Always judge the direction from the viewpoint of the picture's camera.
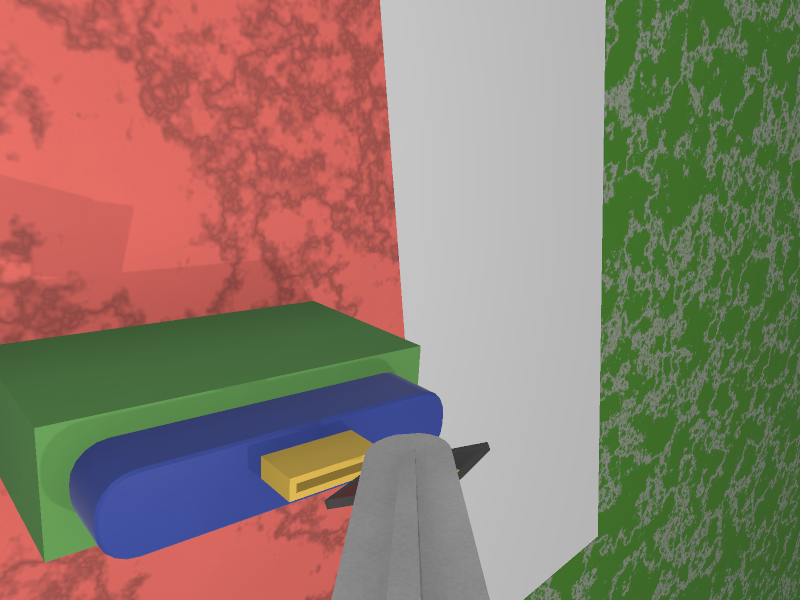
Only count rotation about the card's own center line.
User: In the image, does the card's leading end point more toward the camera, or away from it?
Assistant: away
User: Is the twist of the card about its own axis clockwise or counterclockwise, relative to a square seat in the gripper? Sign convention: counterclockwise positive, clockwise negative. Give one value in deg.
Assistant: -8.0
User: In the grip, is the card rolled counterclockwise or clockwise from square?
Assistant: clockwise
